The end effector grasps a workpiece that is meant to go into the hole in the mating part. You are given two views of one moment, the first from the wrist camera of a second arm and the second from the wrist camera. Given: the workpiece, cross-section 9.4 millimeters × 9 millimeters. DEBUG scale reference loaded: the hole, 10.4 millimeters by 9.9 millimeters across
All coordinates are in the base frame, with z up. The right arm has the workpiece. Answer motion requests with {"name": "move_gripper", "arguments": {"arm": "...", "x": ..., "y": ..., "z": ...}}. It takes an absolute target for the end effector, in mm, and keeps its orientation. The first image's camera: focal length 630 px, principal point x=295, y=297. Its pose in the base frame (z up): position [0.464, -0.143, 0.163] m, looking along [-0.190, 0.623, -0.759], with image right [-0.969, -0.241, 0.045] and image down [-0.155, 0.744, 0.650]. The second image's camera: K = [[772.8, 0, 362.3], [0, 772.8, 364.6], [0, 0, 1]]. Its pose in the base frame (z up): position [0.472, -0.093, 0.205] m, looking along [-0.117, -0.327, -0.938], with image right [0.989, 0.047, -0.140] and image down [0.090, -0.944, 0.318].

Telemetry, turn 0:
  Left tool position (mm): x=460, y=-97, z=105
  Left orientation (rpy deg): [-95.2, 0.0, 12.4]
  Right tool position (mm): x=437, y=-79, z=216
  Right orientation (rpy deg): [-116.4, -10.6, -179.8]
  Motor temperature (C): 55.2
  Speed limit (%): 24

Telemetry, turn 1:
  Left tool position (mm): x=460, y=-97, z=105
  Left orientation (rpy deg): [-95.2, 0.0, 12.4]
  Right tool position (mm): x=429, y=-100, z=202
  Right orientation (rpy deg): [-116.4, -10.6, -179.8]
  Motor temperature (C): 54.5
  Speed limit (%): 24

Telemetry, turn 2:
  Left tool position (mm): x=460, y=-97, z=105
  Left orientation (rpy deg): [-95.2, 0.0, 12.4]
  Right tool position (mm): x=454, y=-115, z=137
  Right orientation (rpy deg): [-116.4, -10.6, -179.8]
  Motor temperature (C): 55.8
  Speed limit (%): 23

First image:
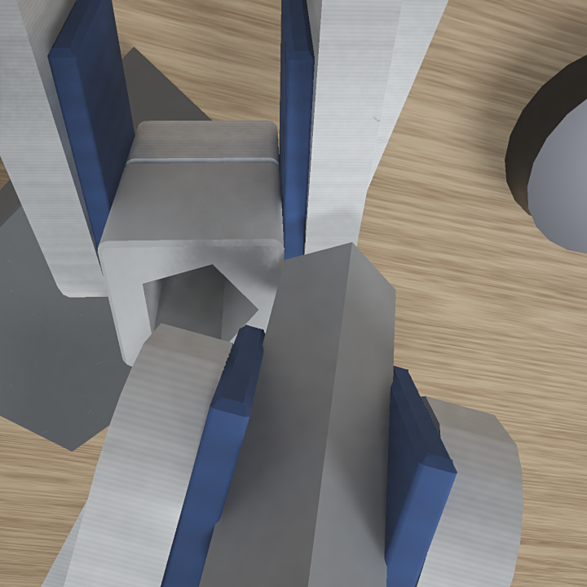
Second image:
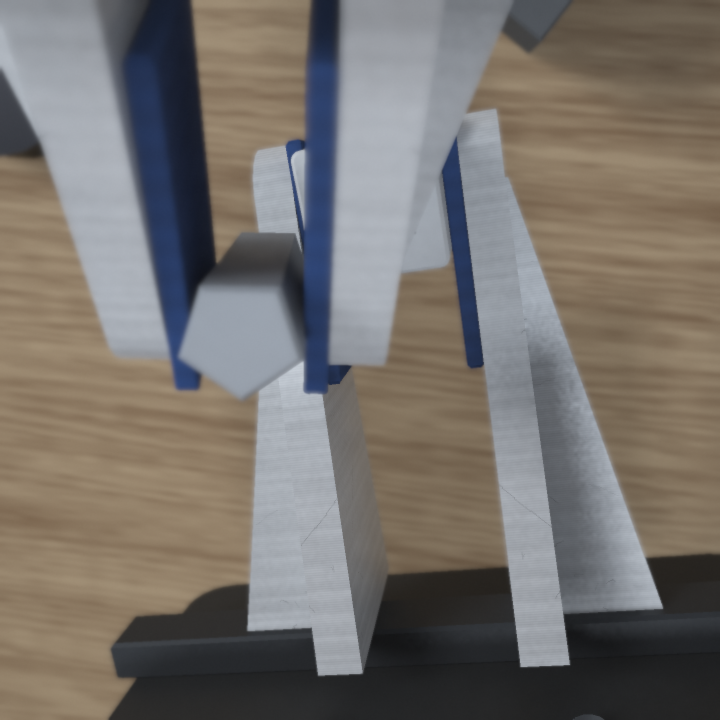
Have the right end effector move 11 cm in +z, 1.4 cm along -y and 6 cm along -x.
{"name": "move_gripper", "arguments": {"arm": "right", "x": 394, "y": -129, "z": 247}}
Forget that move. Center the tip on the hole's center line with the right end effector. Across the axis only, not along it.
{"name": "move_gripper", "arguments": {"arm": "right", "x": 465, "y": -108, "z": 137}}
